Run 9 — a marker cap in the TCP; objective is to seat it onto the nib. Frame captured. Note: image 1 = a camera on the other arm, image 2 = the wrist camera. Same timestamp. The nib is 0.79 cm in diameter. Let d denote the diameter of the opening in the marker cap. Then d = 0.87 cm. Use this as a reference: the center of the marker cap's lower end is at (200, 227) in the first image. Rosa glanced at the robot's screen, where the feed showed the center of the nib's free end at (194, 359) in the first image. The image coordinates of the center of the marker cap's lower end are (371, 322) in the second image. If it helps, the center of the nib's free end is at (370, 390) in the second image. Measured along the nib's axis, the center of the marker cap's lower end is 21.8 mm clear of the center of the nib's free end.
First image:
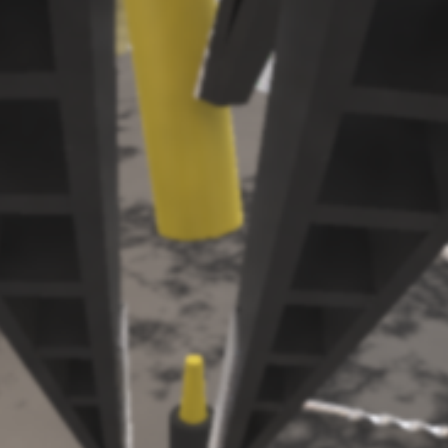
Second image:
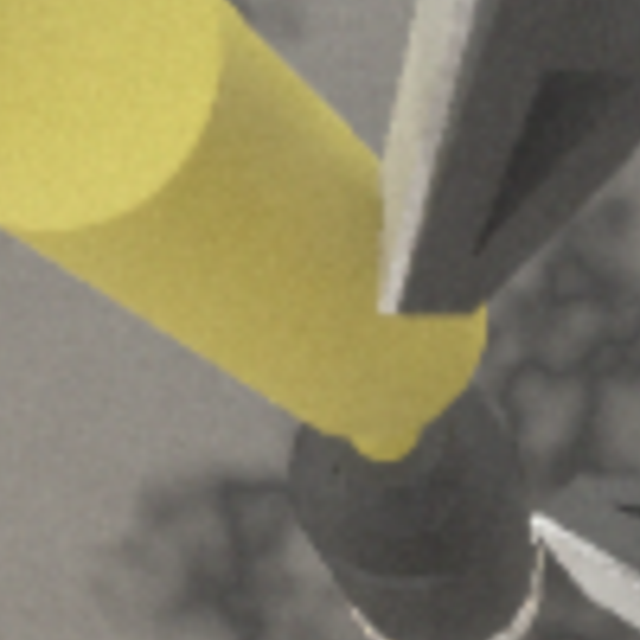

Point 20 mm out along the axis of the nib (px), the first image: (196, 232)
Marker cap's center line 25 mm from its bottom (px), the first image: (174, 34)
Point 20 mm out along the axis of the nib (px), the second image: (336, 304)
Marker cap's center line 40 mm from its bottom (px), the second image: (69, 76)
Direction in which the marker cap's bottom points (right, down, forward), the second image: [0.28, 0.24, 0.93]
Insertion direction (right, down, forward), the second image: [0.12, 0.26, 0.96]
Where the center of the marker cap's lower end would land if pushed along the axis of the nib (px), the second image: (405, 413)
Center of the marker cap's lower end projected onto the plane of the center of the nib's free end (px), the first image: (198, 367)

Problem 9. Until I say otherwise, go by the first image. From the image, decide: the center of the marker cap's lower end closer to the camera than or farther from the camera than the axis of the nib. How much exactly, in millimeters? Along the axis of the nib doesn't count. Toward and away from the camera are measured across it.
Closer, 2.1 mm

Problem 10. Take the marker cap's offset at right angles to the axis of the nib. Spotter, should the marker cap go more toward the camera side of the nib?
No

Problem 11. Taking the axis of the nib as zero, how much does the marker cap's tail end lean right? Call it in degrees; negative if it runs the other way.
-8

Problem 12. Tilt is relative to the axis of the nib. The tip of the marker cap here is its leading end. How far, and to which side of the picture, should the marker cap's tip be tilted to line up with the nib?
8° to the left

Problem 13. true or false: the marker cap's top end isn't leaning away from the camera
false

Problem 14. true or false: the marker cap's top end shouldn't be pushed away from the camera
true

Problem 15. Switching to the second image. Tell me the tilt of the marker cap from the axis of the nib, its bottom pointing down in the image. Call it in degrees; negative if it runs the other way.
0

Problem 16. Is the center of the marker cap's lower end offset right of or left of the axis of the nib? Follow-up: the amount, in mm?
Right, 1.8 mm

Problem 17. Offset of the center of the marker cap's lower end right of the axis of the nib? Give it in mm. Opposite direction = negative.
1.8
